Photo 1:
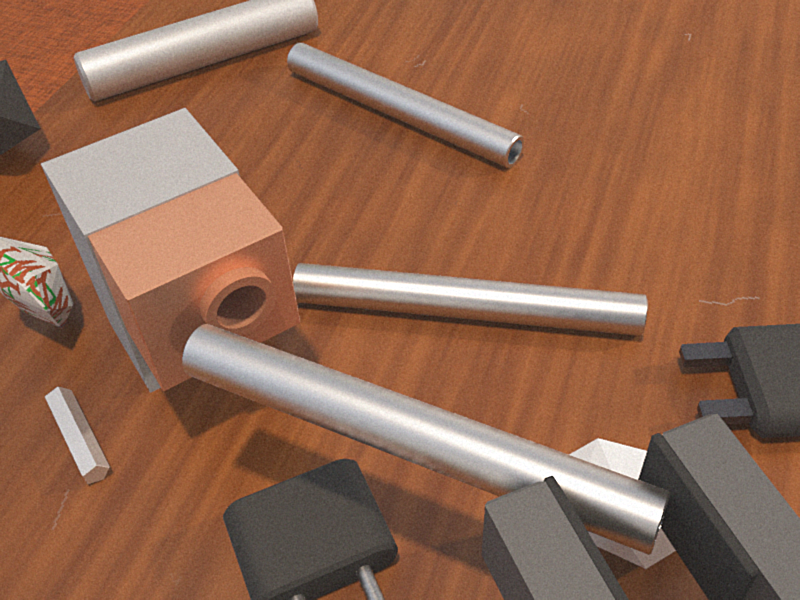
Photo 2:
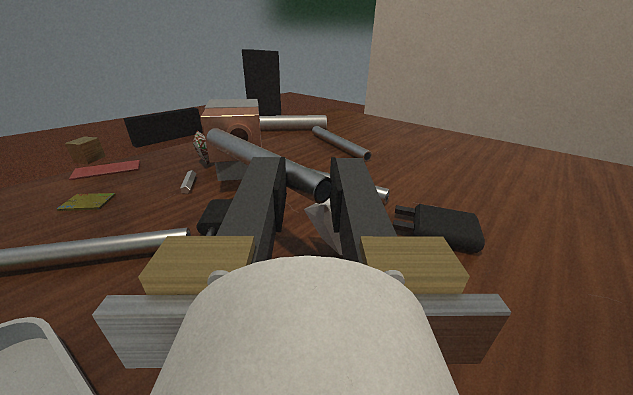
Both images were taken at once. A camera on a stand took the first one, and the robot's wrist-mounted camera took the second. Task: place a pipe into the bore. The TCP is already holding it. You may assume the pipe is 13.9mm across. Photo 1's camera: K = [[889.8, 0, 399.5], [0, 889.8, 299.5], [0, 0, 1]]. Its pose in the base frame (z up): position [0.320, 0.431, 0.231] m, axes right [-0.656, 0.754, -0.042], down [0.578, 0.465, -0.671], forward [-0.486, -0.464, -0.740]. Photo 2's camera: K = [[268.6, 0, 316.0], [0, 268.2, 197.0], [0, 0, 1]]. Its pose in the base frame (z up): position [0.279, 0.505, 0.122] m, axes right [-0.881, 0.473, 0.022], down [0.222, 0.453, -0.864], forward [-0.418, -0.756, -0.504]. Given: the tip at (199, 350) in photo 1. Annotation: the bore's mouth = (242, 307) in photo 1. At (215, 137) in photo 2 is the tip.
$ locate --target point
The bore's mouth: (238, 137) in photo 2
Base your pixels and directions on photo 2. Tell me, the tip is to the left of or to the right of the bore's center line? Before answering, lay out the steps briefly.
Tip at (215, 137), bore at (238, 137)
Gap along the axis ≈ 10.4 mm
Pushed straight in, it lands at (217, 133)
Its miss has a component of 22.3 px left
Scale that way ≈ 1.33 px/mm
Offset = 22.3 / 1.33 = 16.8 mm
So: left
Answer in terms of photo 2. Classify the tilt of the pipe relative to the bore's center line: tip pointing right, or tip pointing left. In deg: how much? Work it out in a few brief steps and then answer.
Tip at (215, 137)
50 mm back along its center line: (250, 154)
If it were straight, that would be at (207, 162)
The difference has a component of 40.3 px right
At about 1.7 px/mm, that's 40.3 / 1.7 = 23.7 mm
Its tail end leans asin(23.7 / 50) = 28° that way, so its tip points left
So: 28° left
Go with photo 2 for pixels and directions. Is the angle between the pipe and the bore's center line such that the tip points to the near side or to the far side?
far side
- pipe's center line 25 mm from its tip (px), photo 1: (283, 381)
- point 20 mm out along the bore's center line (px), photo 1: (276, 354)
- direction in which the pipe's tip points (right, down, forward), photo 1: [-0.89, -0.29, 0.34]
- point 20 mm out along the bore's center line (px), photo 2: (238, 145)
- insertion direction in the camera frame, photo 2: [-0.22, -0.50, 0.84]
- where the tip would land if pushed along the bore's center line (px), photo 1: (183, 324)
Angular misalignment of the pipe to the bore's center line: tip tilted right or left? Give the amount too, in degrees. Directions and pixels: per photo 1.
30° left
